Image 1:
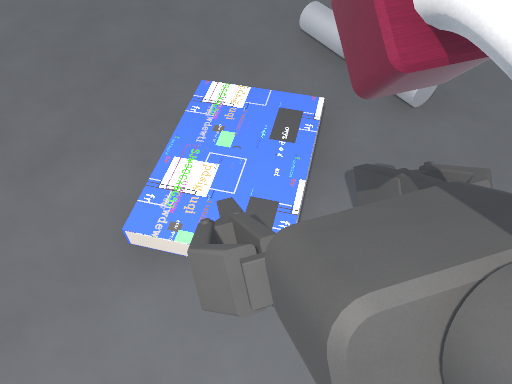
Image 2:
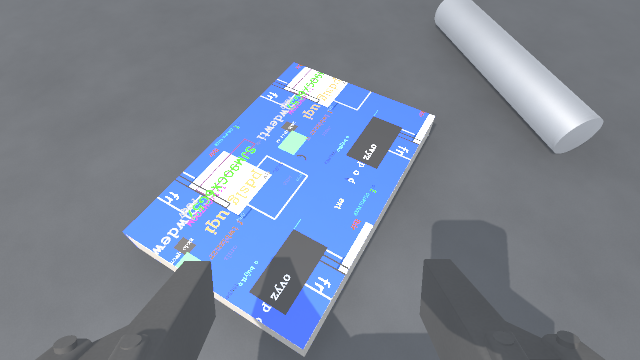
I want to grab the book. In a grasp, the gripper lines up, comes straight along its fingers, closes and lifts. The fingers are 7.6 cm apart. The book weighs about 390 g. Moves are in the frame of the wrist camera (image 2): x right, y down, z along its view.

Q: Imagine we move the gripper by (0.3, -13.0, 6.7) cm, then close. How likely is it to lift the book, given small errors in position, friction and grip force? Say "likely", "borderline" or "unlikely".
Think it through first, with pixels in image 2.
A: Open fingertips: (255, 16) and (393, 15)
Their height above the table: 10.4 cm
Way in: clear.
Between the pads: nothing. They close 9.8 cm to the side of it.
Answer: unlikely
